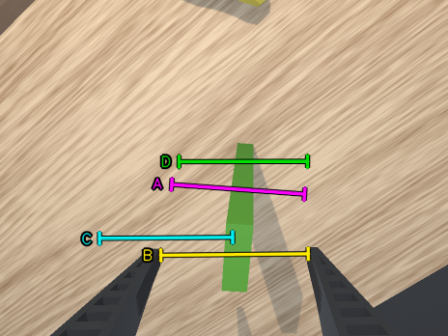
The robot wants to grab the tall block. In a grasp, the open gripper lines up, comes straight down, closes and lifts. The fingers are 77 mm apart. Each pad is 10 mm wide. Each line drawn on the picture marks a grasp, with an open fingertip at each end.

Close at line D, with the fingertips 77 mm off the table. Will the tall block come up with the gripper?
No.
